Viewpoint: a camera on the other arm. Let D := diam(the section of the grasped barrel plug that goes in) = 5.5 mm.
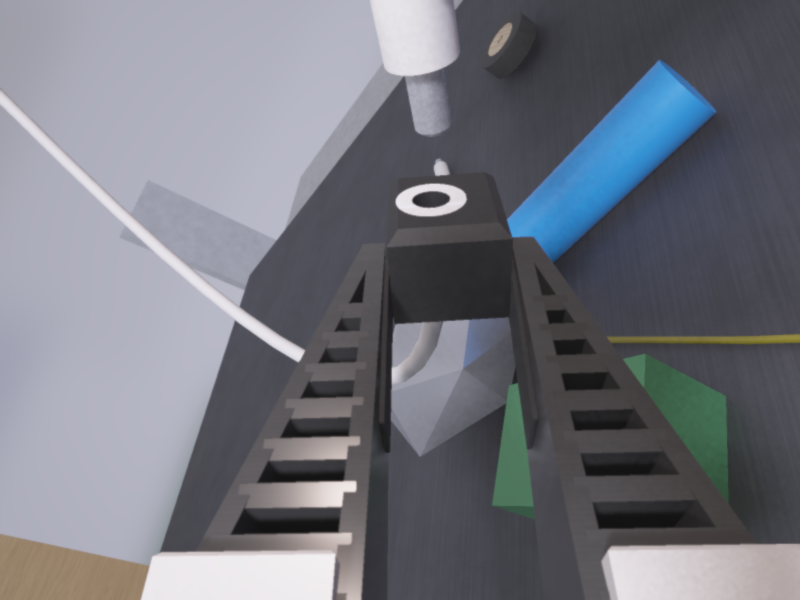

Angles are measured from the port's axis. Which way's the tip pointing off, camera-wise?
Away from the camera.
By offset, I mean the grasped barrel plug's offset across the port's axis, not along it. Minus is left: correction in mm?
-0.9 mm
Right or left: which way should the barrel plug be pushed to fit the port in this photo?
It should be pushed to the left.
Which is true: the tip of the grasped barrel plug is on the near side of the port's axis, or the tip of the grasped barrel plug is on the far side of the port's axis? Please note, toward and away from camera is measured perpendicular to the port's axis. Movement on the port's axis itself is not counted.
far side
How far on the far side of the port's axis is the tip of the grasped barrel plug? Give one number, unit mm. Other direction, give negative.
2.7
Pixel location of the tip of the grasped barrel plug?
(433,130)
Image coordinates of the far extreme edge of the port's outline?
(430,191)
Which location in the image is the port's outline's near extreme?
(431,208)
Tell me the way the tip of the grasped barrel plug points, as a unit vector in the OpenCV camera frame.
[0.19, 0.71, 0.68]
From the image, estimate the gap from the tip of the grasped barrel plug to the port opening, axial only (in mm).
10.1 mm
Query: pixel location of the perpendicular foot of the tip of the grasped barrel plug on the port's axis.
(427,136)
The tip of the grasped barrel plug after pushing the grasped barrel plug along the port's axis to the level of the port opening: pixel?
(436,191)
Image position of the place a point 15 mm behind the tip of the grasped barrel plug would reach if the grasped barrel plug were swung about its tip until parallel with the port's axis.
(429,21)
